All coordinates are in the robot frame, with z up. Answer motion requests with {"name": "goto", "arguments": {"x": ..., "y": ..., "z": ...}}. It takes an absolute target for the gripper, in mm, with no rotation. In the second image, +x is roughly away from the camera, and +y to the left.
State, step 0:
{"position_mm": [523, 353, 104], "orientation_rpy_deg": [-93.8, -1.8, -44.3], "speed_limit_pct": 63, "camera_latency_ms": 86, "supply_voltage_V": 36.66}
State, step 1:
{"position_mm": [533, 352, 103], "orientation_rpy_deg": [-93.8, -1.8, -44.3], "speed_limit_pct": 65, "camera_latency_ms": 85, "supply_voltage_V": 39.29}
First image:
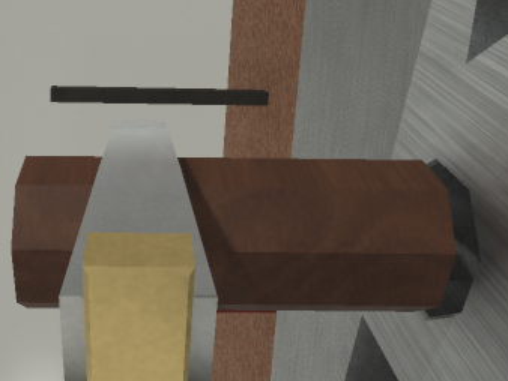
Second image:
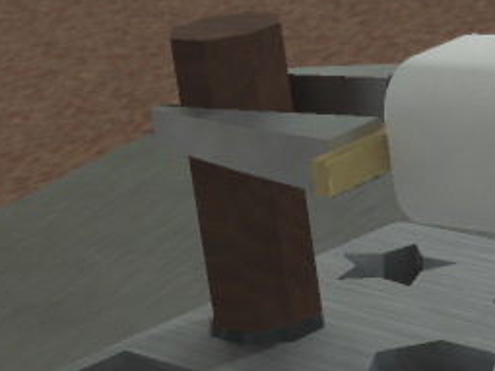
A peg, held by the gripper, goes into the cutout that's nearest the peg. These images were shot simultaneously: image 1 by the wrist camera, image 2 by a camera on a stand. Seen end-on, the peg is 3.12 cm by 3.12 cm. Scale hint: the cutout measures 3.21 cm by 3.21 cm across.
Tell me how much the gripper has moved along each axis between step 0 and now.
[10, -1, -1]
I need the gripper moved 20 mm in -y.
{"name": "goto", "arguments": {"x": 533, "y": 332, "z": 103}}
